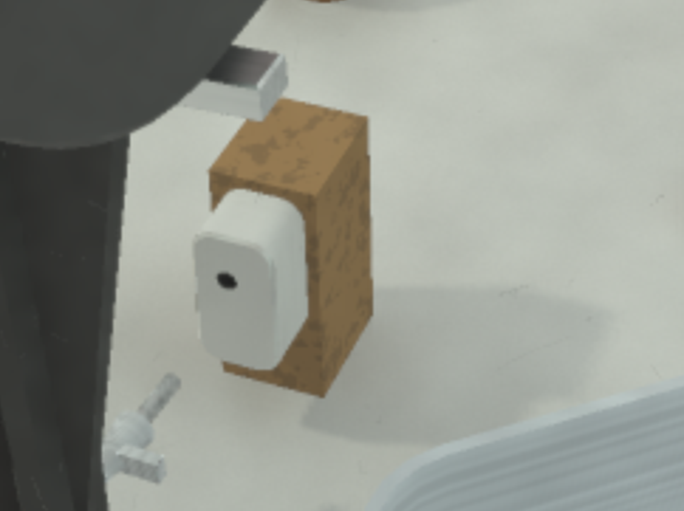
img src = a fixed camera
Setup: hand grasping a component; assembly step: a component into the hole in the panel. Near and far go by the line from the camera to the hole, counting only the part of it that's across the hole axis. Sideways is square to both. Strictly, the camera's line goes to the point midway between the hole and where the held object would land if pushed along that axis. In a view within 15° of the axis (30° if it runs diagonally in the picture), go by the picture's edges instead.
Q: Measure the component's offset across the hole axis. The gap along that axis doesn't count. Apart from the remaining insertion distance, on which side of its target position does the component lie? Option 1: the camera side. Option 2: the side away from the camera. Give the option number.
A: 2

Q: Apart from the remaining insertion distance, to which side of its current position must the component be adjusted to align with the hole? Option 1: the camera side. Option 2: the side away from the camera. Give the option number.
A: 1

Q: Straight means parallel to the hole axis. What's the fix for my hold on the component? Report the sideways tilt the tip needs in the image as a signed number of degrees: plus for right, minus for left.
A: -3.6°

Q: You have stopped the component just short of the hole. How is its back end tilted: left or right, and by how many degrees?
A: Left, 3.6°

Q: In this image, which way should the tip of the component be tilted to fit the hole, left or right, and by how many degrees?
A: Left, 3.6 degrees
